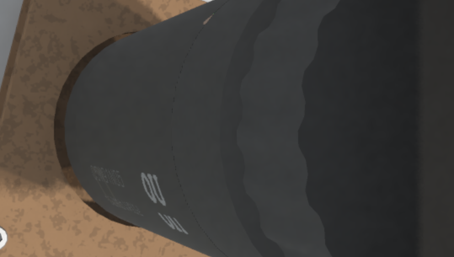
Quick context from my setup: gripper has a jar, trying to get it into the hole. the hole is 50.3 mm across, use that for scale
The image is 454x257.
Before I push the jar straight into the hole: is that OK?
Yes. It's lined up and straight, so guide it straight in.
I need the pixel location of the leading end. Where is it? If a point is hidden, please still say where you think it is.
(155, 128)
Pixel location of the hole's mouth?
(149, 129)
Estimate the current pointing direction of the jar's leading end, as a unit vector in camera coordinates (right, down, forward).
[-0.29, 0.00, 0.96]
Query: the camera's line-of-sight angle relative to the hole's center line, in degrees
21°
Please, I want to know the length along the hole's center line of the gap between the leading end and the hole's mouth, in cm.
0.34 cm
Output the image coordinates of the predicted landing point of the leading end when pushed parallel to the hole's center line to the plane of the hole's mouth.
(150, 128)
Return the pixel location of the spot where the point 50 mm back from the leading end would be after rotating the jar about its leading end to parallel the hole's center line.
(263, 128)
